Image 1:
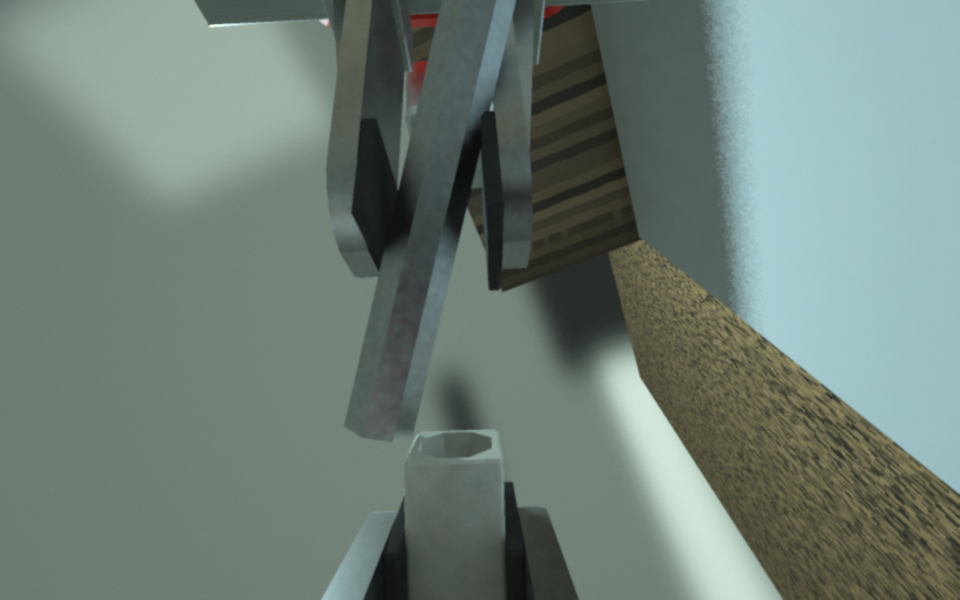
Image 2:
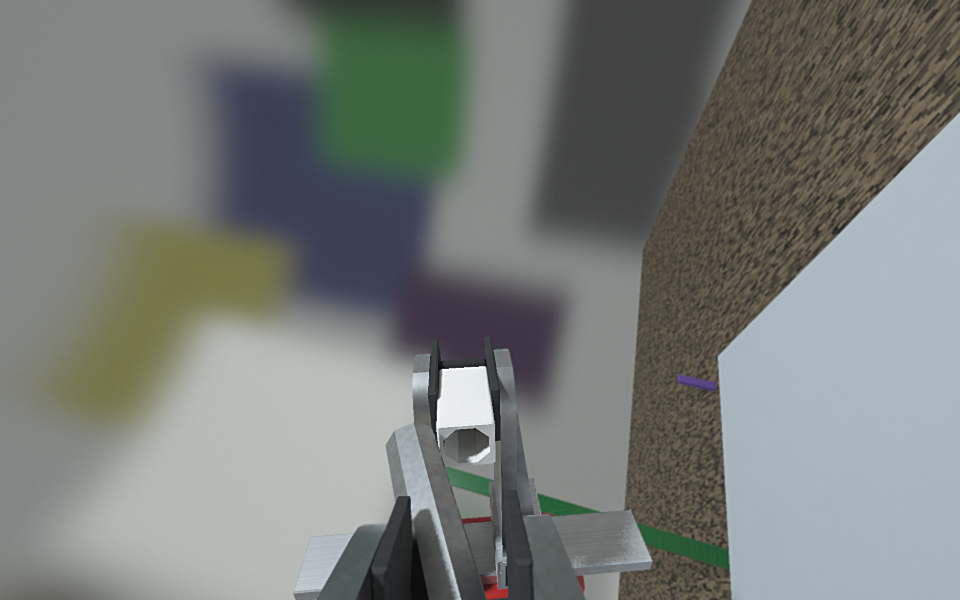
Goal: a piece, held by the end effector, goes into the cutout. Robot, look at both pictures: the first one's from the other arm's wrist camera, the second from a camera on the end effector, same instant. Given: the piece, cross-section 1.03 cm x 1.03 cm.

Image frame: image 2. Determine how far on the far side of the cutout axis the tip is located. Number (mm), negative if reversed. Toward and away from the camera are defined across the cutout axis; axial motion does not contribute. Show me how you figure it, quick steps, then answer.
Image 2: tip at [411, 441], cutout at [466, 446]
Image 1: tip at [379, 426], cutout at [455, 443]
Let g be the gap along the axis, d the offset away from image 2's camera, and s the offset to the right in image 2
s ≈ -12.5 mm
In image 2 it looks -1.7 mm out along the axis: 0.72 g + 0.69 d + 0.06 s = -1.7
In image 1 it looks 3.2 mm out along the axis: 0.95 g - 0.32 d - 0.06 s = 3.2
Solving: g = 1.6 mm, d = -3.0 mm
Answer: -3.0
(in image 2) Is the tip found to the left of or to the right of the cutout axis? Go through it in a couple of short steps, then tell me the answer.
Tip at [411, 441], cutout at [466, 446]
Gap along the axis ≈ 1.7 mm
Pushed straight in, it lands at [411, 436]
Its miss has a component of 55.4 px left
Scale that way ≈ 4.44 px/mm
Offset = 55.4 / 4.44 = 12.5 mm
Answer: left
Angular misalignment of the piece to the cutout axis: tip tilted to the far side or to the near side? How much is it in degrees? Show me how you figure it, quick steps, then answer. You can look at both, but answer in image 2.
If it were straight, the piece would be seen about 46° from end-on
It's seen about 48° from end-on
Its tail end leans 48 - 46 = 2° to the far side, so its tip points to the near side
Answer: near side, 2°
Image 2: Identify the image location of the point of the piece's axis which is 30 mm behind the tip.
[446, 584]
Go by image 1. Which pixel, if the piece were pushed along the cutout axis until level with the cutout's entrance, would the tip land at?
[379, 436]
